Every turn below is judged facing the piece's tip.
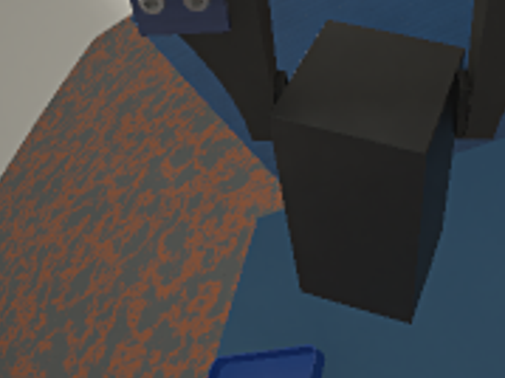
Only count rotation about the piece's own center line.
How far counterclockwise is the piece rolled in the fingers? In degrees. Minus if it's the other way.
19
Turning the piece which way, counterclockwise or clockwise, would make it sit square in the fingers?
clockwise
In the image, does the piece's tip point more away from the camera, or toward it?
away
